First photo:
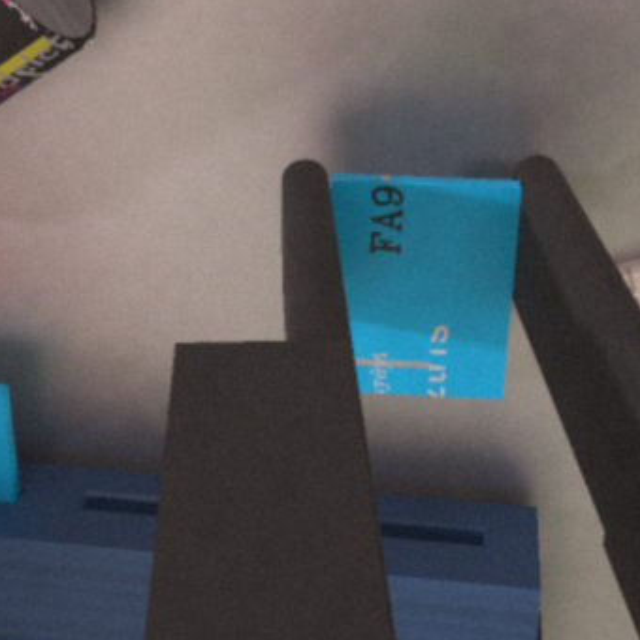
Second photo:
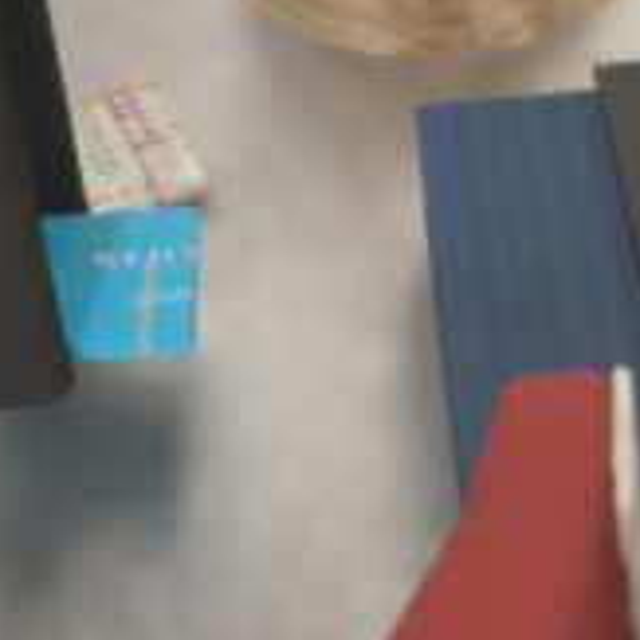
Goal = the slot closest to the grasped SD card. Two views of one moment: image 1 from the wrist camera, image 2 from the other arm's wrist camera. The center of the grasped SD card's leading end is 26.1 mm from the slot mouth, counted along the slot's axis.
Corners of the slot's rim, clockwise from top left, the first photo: (314, 513), (484, 528), (484, 544), (310, 527)

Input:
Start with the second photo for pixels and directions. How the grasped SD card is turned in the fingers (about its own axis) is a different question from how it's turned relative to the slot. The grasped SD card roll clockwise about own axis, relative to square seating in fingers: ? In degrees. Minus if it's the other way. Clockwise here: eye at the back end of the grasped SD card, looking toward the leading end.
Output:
7
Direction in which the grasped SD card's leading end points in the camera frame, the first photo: [0.00, 0.91, 0.41]
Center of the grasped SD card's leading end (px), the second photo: (196, 275)
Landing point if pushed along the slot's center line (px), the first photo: (408, 545)
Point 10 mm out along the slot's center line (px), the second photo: (346, 295)
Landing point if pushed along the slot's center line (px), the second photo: (431, 252)
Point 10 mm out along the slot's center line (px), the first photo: (399, 472)
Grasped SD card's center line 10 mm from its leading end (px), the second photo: (105, 282)
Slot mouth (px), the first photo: (397, 528)
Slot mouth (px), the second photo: (434, 286)
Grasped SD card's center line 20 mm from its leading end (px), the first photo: (420, 263)

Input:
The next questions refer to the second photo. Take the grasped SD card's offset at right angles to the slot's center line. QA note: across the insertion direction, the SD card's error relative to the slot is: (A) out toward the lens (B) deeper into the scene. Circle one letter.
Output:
A

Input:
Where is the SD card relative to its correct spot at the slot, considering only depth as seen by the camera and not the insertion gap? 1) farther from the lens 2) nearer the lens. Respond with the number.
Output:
2
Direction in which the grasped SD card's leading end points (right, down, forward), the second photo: [0.99, -0.08, 0.13]
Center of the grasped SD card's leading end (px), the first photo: (414, 391)

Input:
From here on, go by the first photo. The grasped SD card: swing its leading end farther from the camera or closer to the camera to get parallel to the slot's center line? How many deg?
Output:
1° closer
